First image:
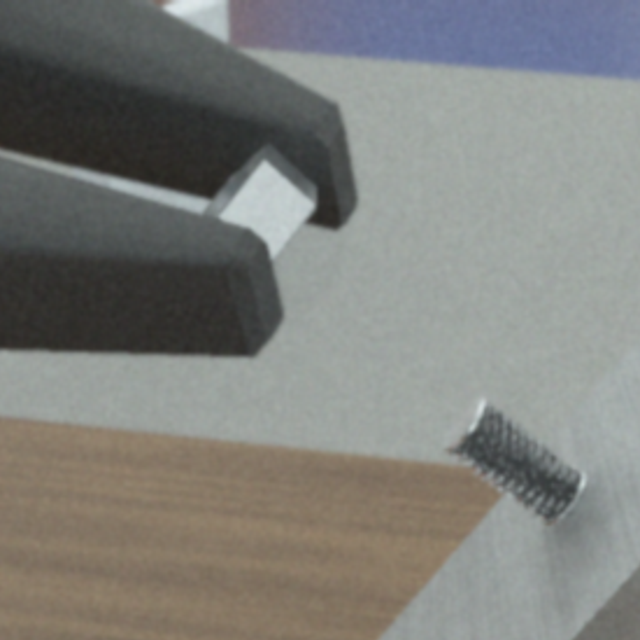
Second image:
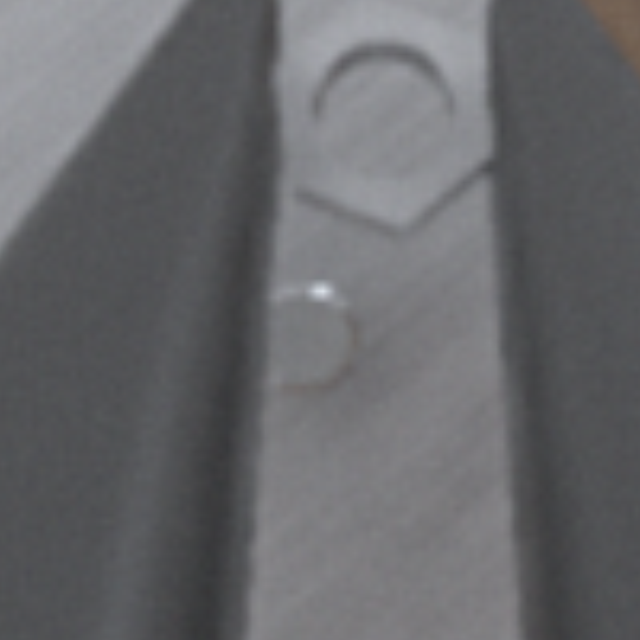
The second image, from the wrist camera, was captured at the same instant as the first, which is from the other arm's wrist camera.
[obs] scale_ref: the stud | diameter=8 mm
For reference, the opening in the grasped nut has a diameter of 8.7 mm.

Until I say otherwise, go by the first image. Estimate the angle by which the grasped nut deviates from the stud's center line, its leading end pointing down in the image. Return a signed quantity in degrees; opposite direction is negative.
+4
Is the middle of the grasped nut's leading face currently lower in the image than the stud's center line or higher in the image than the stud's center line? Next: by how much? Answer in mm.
higher, 3.6 mm
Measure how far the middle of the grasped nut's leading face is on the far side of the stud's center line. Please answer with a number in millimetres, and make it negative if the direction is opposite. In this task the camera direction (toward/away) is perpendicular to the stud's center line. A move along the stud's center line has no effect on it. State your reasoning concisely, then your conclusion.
Leading end at (276, 242), stud at (462, 423)
Gap along the axis ≈ 30.3 mm
Pushed straight on, it lands at (505, 415)
Its miss has a component of 30.3 px closer to the camera
Scale that way ≈ 2.2 px/mm
Offset = 30.3 / 2.2 = 13.8 mm
Answer: -13.8
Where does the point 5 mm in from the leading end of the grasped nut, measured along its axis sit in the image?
(238, 209)
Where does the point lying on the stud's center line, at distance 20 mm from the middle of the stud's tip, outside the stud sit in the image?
(322, 319)
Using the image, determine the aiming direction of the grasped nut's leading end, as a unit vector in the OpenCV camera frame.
[0.69, 0.59, 0.41]
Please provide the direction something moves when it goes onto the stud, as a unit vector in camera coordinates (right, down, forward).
[0.75, 0.55, 0.36]
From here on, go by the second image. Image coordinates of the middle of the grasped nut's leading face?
(383, 127)
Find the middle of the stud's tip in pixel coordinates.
(304, 338)
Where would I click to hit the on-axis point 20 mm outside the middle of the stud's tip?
(303, 339)
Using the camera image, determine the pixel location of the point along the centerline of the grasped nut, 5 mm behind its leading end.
(383, 114)
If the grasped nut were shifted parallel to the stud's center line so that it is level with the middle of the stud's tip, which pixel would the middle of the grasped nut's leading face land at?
(372, 160)
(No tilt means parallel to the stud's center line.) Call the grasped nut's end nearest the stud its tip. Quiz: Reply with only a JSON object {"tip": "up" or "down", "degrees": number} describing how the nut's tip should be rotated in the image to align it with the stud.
{"tip": "up", "degrees": 5}
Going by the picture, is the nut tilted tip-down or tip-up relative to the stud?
tip-down
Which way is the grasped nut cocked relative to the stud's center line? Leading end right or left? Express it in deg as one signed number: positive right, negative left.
+2
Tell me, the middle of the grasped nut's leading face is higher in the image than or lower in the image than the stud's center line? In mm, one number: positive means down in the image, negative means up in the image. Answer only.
-13.3
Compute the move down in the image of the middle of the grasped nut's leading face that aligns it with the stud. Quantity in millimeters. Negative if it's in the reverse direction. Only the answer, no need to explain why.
+13.3
